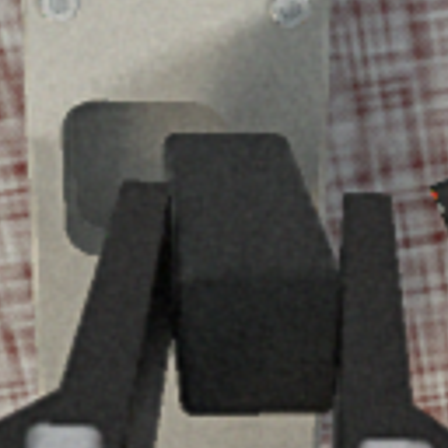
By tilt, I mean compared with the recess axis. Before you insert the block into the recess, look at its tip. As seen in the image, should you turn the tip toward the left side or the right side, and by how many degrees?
The right side, 7 degrees

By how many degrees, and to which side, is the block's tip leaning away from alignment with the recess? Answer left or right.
7 degrees, left

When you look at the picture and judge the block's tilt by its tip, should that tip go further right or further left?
The tip should go further right.

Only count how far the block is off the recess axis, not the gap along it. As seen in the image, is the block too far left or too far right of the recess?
Too far right

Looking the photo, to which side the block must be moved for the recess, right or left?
Left

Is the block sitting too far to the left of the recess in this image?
No
